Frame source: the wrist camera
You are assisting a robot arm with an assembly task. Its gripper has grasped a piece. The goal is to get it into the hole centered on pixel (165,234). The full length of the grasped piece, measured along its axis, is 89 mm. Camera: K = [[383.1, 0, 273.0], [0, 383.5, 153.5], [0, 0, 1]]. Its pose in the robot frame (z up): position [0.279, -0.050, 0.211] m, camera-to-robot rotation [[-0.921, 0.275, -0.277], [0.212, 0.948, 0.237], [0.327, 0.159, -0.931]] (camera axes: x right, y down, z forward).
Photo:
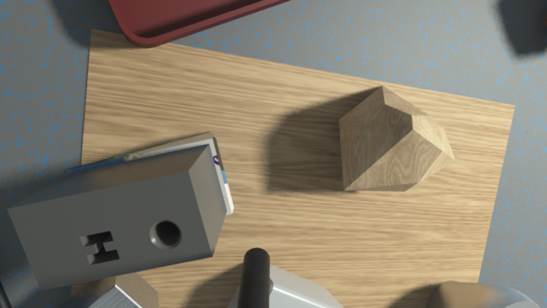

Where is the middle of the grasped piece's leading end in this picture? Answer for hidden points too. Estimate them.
(257,258)
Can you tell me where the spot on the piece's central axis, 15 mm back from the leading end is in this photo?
(255,280)
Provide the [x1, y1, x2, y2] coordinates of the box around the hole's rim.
[152, 222, 179, 247]
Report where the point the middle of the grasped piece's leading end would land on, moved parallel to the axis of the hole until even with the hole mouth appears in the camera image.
(257,255)
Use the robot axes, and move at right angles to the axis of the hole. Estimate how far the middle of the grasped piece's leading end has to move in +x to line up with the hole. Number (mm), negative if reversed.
30.8
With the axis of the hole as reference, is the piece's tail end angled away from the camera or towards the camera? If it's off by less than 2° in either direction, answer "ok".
ok
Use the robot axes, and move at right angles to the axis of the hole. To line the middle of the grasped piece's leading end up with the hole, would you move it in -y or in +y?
-y
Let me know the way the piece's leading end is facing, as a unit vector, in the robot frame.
[-0.34, 0.00, -0.94]
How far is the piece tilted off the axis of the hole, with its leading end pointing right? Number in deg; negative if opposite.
0
